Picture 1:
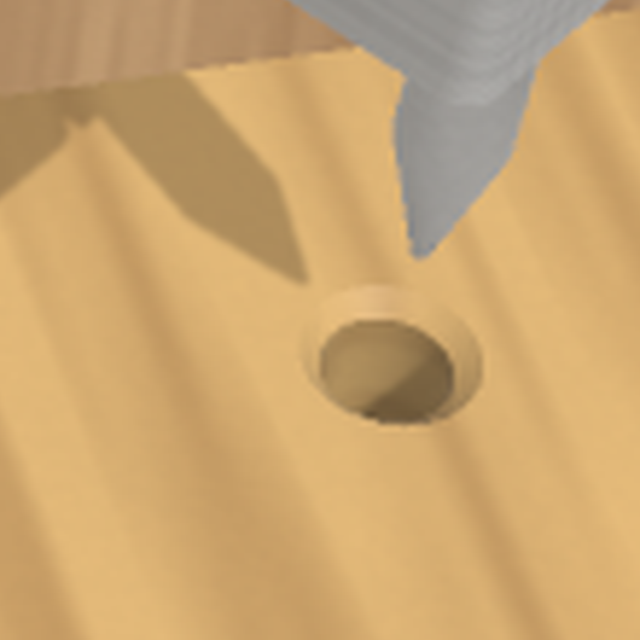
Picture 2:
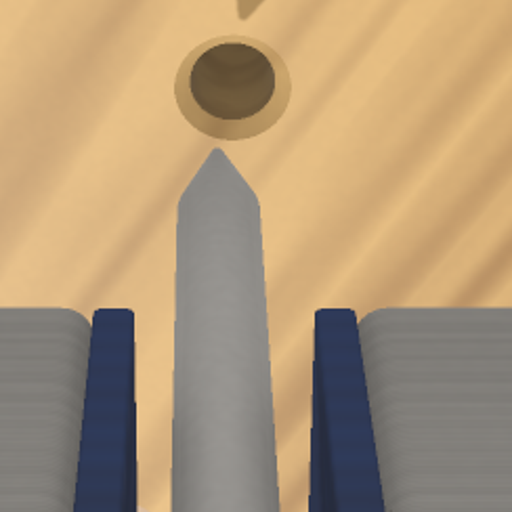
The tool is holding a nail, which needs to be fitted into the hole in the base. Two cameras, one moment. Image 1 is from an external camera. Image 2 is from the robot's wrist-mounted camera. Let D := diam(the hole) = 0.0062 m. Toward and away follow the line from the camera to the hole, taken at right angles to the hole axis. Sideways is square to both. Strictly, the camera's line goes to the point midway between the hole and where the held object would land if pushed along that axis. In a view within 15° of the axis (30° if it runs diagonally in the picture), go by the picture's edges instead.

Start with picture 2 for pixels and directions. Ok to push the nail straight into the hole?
No. Move the nail 1 mm right and 1 mm toward the camera. Then slide it straight in.
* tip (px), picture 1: (419, 253)
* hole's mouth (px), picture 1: (390, 355)
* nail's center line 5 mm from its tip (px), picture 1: (440, 180)
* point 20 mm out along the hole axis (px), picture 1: (471, 66)
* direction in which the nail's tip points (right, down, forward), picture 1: [0.02, 0.65, 0.76]
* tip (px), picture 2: (217, 152)
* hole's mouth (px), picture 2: (232, 88)
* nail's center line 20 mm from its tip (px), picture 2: (220, 317)
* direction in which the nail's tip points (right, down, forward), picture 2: [0.00, -0.40, 0.92]
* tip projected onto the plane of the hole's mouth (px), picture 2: (216, 95)
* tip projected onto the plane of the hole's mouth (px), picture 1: (385, 376)
